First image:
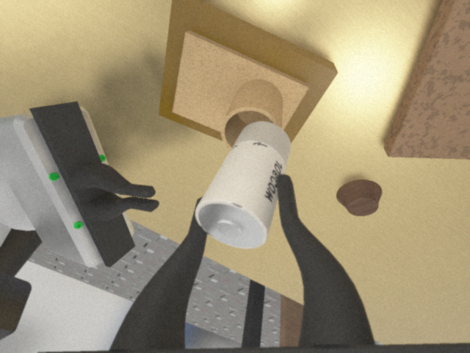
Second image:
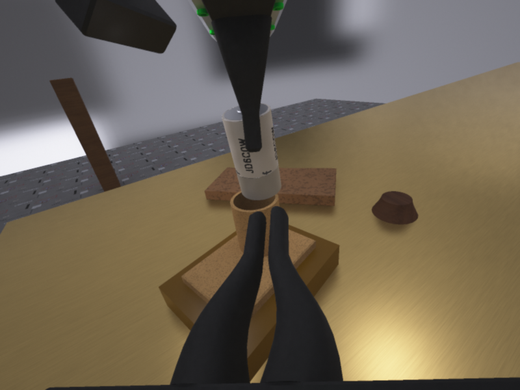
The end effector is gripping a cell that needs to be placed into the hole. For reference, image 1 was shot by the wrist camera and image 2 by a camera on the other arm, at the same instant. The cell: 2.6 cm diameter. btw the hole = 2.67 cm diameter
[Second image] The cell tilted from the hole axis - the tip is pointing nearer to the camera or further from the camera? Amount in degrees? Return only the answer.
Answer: 8° further
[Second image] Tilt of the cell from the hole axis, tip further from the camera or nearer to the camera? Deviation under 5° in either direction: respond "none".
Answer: Further
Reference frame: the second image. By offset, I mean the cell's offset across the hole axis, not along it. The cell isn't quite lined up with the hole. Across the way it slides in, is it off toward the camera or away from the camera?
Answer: away
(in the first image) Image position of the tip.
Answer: [264, 144]
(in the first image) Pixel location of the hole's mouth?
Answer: [250, 135]
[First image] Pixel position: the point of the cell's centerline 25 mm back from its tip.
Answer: [250, 178]
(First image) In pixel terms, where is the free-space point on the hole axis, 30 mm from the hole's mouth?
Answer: [240, 174]
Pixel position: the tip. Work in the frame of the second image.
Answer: [261, 187]
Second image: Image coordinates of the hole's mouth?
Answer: [254, 198]
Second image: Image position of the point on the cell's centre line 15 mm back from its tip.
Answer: [257, 168]
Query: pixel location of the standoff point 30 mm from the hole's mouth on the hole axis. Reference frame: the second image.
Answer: [247, 153]
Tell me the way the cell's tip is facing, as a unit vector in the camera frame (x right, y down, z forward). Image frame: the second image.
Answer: [0.16, 0.79, 0.60]
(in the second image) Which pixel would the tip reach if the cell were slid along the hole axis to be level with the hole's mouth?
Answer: [262, 192]
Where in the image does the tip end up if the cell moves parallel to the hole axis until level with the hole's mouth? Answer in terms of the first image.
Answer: [265, 140]
